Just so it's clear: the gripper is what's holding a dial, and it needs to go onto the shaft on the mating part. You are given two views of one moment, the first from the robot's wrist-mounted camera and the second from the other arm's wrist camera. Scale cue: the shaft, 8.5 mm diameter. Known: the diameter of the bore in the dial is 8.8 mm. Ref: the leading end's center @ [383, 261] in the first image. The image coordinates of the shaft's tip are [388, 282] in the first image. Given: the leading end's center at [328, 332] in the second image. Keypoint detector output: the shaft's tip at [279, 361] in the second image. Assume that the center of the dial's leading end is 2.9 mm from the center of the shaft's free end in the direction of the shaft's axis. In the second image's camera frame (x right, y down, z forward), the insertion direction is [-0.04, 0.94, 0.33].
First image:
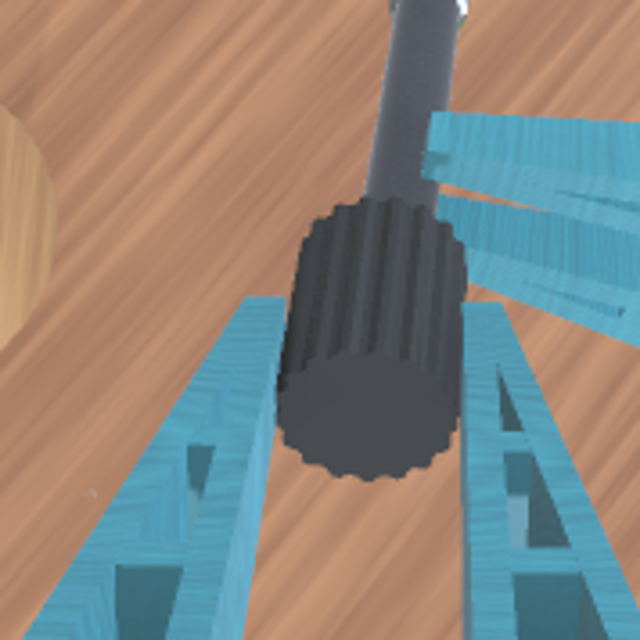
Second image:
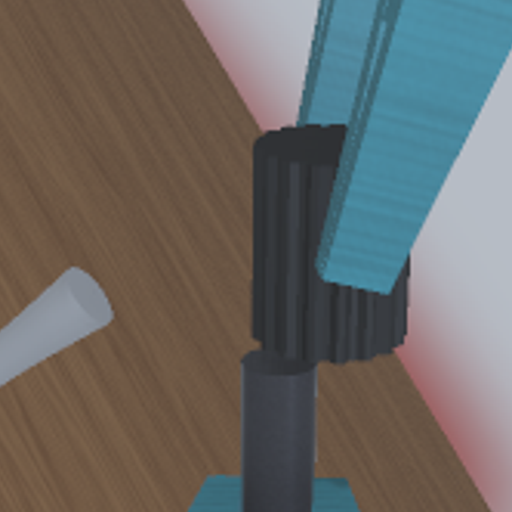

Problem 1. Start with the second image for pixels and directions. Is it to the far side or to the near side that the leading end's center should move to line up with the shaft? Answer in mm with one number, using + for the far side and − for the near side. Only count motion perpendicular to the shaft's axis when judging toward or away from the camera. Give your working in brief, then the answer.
The second image: leading end at [328, 332], shaft at [279, 361]
The first image: leading end at [383, 261], shaft at [388, 282]
Let g be the gap along the axis, d the offset away from the second image's camera, and s the offset to the right in the second image
s ≈ 5.4 mm
In the second image it looks 3.2 mm out along the axis: 0.92 g + 0.39 d - 0.01 s = 3.2
In the first image it looks -0.9 mm across the axis (right is positive): -1.0 d + 0.09 s = -0.9
Solving: g = 2.9 mm, d = 1.4 mm
=> -1.4
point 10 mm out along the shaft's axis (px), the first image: [379, 349]
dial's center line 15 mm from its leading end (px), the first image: [371, 366]
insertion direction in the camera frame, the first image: [0.05, -0.56, 0.83]
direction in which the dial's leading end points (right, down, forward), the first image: [0.03, -0.56, 0.83]
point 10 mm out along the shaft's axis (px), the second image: [280, 275]
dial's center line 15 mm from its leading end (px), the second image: [332, 203]
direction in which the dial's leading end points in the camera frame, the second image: [-0.04, 0.93, 0.35]
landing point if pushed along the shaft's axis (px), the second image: [328, 357]
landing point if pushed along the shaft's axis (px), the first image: [386, 242]

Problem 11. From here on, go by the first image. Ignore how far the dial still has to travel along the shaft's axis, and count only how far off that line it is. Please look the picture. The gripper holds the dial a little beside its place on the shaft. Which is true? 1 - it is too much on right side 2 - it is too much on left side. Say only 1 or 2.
2

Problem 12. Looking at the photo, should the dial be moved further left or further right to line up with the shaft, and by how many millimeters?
Further right, 0.9 mm
